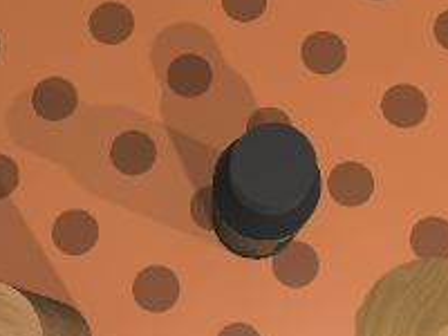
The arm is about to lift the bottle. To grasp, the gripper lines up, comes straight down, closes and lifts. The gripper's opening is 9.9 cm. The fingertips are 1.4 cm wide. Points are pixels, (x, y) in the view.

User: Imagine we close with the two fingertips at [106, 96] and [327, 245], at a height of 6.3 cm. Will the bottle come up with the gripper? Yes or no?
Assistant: Yes
